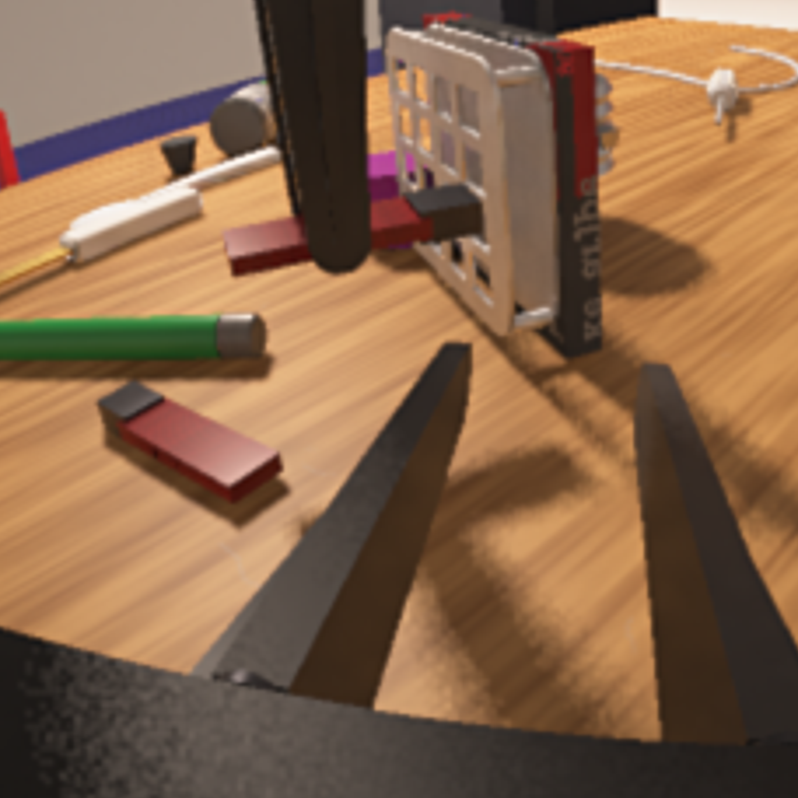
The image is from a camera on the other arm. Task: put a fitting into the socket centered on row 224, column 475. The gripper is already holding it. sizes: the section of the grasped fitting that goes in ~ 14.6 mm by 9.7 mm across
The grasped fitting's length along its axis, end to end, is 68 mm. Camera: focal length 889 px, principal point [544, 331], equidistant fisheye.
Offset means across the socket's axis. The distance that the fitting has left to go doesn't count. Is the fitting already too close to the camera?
Yes

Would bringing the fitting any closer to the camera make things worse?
Yes

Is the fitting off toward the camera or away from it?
toward

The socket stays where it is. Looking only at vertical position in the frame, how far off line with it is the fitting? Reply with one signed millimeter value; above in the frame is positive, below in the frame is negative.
+4.9 mm
